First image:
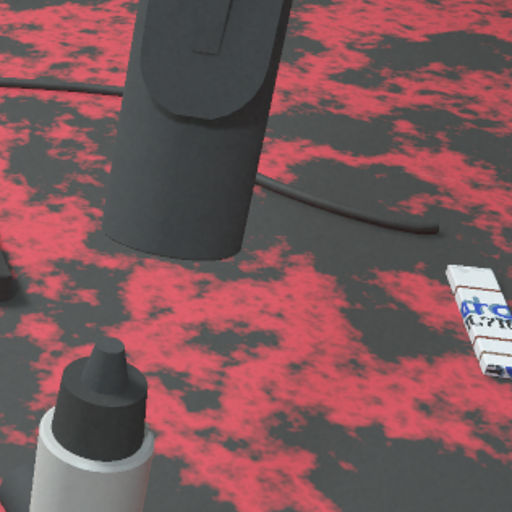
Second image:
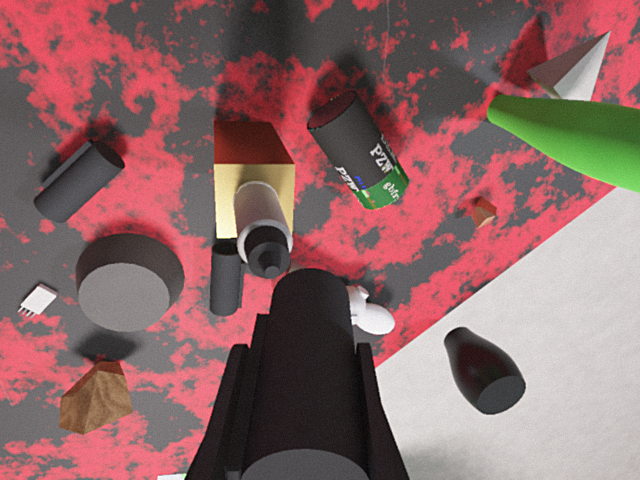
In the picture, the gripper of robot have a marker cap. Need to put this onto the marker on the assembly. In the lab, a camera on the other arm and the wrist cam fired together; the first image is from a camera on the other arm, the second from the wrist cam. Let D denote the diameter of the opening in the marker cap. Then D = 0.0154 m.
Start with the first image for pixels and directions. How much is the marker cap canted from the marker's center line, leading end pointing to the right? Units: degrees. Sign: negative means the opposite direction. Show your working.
Leading end at [169, 238]
10 mm back along its center line: [182, 168]
If it were straight, that would be at [181, 173]
The difference has a component of 1.3 px to the right
At about 7.8 px/mm, that's 1.3 / 7.8 = 0.2 mm
Its back end leans asin(0.2 / 10) = 1° that way, so its leading end points to the left
Answer: -1
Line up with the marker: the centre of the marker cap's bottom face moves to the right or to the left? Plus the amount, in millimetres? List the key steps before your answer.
Leading end at [169, 238], marker at [110, 344]
Gap along the axis ≈ 23.8 mm
Pushed straight on, it lands at [145, 377]
Its miss has a component of 40.3 px to the right
Scale that way ≈ 6.87 px/mm
Offset = 40.3 / 6.87 = 5.9 mm
Answer: Left, 5.9 mm
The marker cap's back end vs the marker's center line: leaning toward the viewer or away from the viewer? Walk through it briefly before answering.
If it were straight, the marker cap would be seen about 61° from end-on
It's seen about 74° from end-on
Its back end leans 74 - 61 = 13° away from the viewer, so its leading end points toward the viewer
Answer: Away
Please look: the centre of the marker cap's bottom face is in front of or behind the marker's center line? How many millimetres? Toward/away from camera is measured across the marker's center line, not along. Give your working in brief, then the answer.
The first image: leading end at [169, 238], marker at [110, 344]
The second image: leading end at [310, 300], marker at [272, 272]
Let g be the gap along the axis, d the offset away from the first image's camera, and s the offset to the right in the first image
s ≈ 5.9 mm
In the first image it looks 15.7 mm out along the axis: 0.82 g + 0.57 d - 0.01 s = 15.7
In the second image it looks 7.4 mm across the axis (right is positive): -1.0 d + 0.09 s = 7.4
Solving: g = 24.0 mm, d = -6.9 mm
Answer: In front, 6.9 mm
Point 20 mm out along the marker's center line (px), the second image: [282, 314]
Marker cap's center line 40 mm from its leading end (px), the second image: [306, 455]
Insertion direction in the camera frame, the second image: [-0.23, -0.46, 0.86]
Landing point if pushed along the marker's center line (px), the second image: [293, 251]
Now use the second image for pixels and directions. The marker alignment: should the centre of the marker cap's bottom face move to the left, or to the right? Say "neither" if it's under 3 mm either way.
Left
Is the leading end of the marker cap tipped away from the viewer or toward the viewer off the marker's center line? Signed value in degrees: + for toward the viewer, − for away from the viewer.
-3
